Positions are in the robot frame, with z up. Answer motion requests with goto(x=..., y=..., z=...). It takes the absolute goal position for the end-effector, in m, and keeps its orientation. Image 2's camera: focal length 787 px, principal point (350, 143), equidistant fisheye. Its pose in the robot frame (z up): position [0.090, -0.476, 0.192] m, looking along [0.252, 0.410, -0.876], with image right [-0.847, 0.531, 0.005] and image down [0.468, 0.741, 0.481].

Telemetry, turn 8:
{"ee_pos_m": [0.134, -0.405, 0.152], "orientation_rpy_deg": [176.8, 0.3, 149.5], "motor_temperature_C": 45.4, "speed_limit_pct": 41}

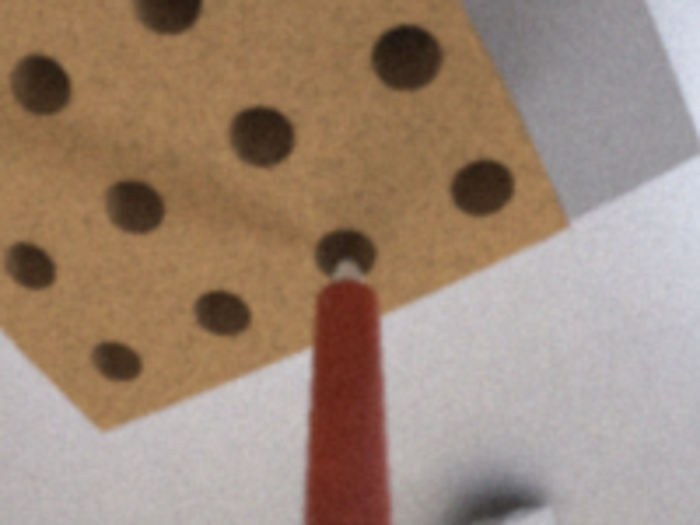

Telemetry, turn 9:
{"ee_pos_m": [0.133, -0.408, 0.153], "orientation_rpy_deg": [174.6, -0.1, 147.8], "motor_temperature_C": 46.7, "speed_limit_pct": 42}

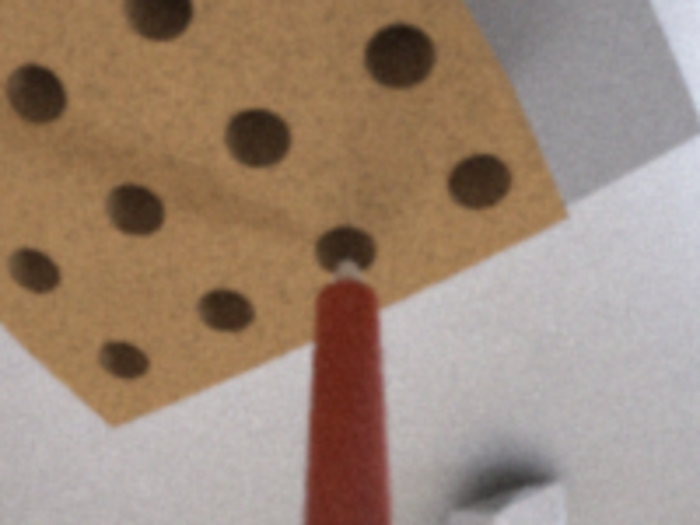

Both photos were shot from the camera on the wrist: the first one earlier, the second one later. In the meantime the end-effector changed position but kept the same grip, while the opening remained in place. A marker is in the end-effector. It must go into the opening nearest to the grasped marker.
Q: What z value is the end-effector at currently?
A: 0.153
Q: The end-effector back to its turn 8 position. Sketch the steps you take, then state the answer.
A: Now at [0.133, -0.408, 0.153]
Move by [0.001, 0.003, -0.001]
x: 0.133 + 0.001 = 0.134
y: -0.408 + 0.003 = -0.405
z: 0.153 - 0.001 = 0.152
Answer: goto(x=0.134, y=-0.405, z=0.152)
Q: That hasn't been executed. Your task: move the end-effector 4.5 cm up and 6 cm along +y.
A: goto(x=0.133, y=-0.348, z=0.198)
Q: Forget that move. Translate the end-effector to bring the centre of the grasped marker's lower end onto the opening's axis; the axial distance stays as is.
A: goto(x=0.133, y=-0.408, z=0.153)
